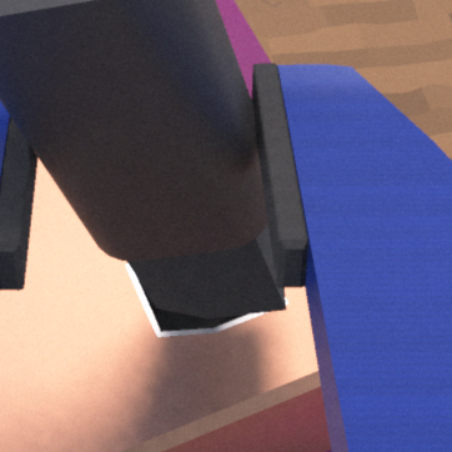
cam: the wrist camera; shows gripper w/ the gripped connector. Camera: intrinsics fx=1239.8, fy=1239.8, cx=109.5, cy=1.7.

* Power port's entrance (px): x=202, y=277
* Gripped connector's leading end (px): x=218, y=264
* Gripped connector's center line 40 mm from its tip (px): x=119, y=67
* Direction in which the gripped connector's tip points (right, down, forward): [0.27, 0.57, 0.77]
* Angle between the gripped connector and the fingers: 68°
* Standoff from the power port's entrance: 11.9 mm
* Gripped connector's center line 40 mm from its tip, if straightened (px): x=230, y=37
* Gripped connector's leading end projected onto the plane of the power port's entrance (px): x=215, y=313
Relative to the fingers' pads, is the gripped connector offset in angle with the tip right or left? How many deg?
Right, 14°
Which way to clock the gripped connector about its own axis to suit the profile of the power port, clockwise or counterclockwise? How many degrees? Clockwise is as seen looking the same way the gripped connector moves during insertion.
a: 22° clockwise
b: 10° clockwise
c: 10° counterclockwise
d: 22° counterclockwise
d
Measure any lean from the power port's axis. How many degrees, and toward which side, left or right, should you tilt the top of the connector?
13 degrees, right
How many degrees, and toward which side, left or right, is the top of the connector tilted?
13 degrees, left
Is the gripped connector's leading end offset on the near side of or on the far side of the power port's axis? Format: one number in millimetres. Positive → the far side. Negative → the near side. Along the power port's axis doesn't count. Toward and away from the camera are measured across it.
-4.4
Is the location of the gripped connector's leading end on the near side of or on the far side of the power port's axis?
Near side
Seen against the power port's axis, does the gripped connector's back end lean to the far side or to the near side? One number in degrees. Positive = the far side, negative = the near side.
-4
